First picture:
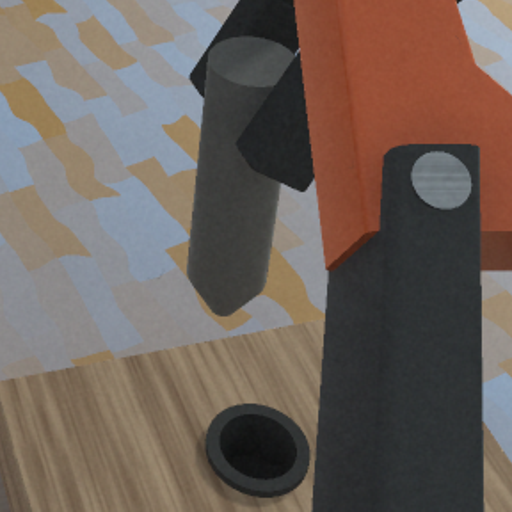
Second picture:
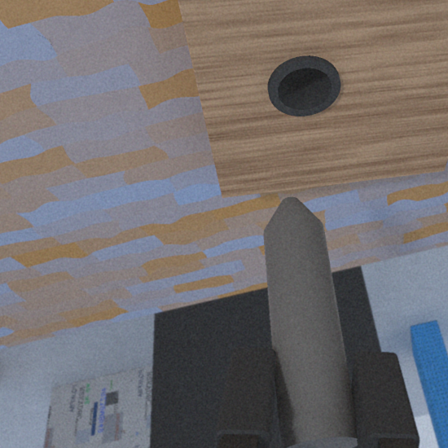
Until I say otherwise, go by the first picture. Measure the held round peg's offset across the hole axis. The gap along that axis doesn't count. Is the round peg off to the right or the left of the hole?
It's off to the left.
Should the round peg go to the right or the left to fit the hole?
It should go to the right.
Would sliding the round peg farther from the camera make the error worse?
Yes
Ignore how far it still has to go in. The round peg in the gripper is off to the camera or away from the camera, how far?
Away from the camera, 5 mm.
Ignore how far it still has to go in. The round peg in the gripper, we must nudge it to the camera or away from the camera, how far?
To the camera, 5 mm.
